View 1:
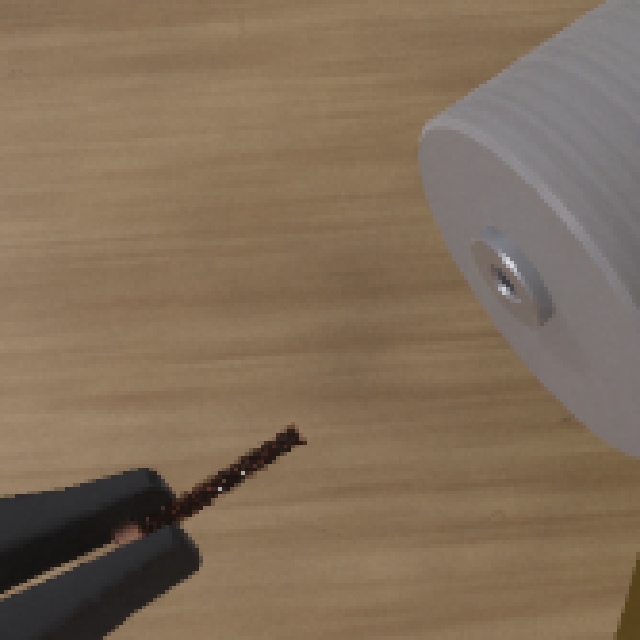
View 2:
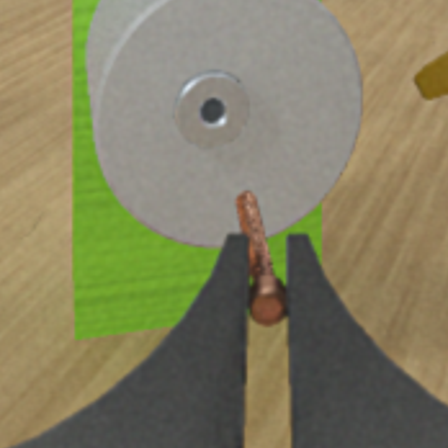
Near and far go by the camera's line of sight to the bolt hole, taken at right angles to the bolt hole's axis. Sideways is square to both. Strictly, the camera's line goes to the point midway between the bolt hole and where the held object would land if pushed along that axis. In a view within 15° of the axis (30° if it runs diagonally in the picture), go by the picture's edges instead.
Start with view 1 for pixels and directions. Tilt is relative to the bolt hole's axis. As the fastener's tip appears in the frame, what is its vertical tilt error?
Tip tilted down

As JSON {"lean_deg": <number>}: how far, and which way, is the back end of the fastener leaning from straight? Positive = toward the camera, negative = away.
{"lean_deg": -4.8}

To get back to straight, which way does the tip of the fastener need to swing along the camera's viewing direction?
Away from the camera

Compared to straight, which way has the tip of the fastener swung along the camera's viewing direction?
Toward the camera

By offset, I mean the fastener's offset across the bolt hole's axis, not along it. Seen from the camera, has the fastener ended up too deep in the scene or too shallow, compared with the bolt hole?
Too deep

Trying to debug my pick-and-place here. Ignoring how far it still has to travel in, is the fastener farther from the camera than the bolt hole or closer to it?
Farther

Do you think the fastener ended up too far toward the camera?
No
